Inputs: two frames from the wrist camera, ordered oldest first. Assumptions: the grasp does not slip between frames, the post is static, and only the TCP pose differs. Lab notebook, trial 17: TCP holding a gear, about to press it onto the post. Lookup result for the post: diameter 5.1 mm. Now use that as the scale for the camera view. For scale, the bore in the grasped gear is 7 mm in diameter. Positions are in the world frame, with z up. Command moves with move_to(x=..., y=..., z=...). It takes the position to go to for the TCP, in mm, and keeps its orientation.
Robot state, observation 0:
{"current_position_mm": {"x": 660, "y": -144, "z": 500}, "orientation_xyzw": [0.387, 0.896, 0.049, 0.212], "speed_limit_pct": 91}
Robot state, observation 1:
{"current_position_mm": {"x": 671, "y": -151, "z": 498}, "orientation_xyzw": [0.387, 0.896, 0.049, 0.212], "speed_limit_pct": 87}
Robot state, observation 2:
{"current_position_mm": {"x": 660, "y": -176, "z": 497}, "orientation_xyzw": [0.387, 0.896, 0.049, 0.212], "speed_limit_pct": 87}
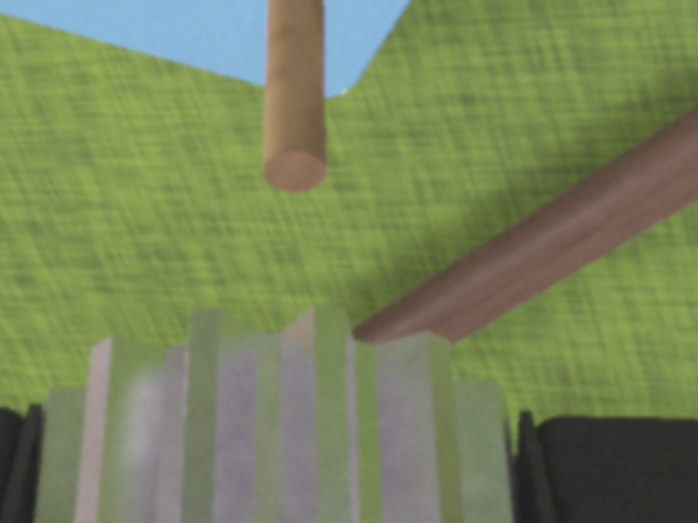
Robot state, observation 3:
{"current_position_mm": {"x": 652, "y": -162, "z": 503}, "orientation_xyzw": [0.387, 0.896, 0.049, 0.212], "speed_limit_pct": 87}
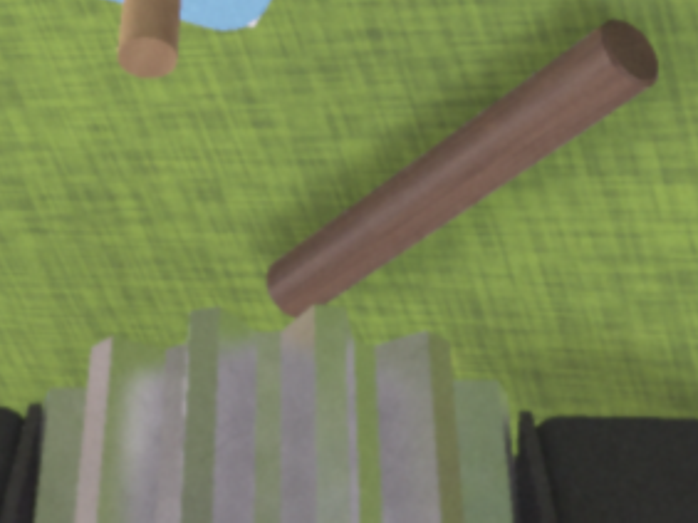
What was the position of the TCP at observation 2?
{"x": 660, "y": -176, "z": 497}
